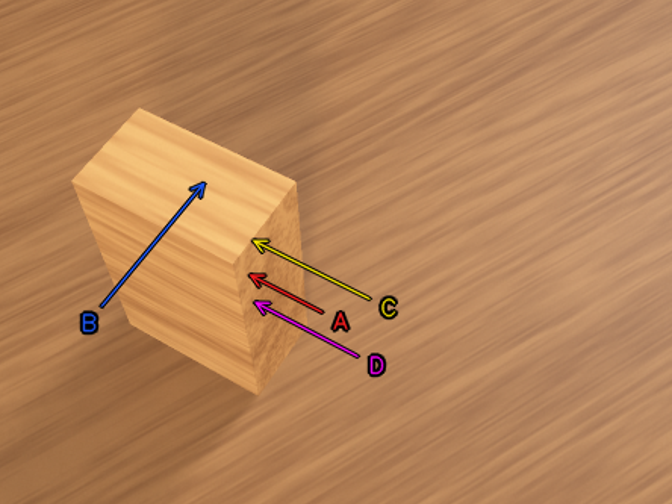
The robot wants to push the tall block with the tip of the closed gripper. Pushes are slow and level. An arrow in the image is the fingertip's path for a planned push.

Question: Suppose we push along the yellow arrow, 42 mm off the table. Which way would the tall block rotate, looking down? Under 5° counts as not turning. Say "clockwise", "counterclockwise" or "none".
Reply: counterclockwise
